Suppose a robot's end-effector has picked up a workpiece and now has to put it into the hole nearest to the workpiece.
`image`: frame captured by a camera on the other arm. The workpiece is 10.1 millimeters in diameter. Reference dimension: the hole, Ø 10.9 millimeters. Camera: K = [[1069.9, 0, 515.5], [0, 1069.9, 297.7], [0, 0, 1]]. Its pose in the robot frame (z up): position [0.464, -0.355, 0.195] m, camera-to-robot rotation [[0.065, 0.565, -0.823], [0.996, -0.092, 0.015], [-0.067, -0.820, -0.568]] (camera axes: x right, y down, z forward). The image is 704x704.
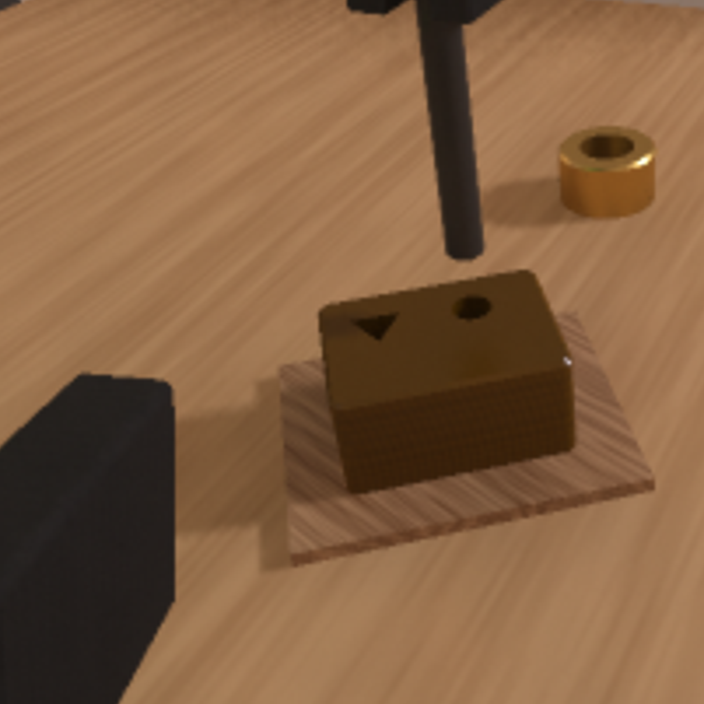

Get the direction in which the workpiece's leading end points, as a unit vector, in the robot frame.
[0.00, 0.00, -1.00]
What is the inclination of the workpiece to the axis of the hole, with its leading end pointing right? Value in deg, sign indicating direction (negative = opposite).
0
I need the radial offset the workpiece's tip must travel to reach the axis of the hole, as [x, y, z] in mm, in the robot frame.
[0.0, 0.0, 0.0]
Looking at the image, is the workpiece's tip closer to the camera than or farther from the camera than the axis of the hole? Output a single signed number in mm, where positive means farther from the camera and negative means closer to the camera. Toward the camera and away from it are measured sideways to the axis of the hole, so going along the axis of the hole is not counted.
0.0
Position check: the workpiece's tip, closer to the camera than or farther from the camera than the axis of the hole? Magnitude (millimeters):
0.0 mm
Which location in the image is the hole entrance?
(471, 307)
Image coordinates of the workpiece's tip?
(465, 252)
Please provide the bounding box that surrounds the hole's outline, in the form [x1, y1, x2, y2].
[451, 295, 492, 319]
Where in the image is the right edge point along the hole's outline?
(492, 305)
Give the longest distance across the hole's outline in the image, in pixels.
41 px
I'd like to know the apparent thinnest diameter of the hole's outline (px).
24 px
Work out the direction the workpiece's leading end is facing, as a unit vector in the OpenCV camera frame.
[0.07, 0.82, 0.57]
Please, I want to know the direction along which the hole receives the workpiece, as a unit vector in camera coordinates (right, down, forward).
[0.07, 0.82, 0.57]
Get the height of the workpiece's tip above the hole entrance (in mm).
17.2 mm
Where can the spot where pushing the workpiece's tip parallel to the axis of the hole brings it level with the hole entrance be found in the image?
(471, 307)
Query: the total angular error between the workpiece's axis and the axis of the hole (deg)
0 degrees
